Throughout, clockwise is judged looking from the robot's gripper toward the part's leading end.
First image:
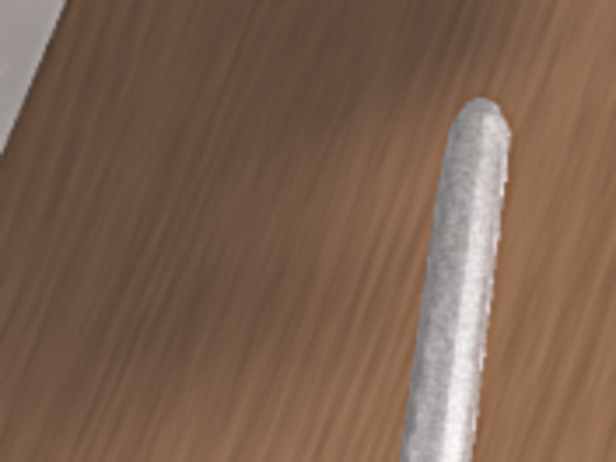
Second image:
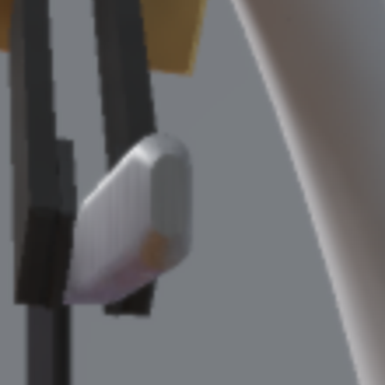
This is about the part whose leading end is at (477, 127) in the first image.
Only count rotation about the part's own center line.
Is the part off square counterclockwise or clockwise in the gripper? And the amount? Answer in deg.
clockwise, 4.9°
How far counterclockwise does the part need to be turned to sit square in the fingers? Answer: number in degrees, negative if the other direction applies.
4.9
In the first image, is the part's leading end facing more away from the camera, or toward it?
away
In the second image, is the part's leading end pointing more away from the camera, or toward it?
toward
